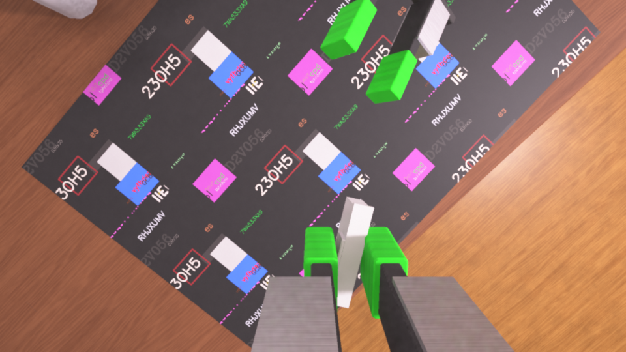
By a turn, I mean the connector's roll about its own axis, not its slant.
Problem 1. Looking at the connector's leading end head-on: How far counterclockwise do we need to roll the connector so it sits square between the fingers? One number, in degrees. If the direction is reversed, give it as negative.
-13
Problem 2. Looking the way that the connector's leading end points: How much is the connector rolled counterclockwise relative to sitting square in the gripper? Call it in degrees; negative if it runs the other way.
-13
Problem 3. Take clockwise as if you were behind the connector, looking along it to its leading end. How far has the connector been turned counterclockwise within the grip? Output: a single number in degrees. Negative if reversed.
-13
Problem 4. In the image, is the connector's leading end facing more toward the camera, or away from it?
away
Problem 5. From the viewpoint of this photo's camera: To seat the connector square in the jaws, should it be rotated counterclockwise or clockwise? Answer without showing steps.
counterclockwise
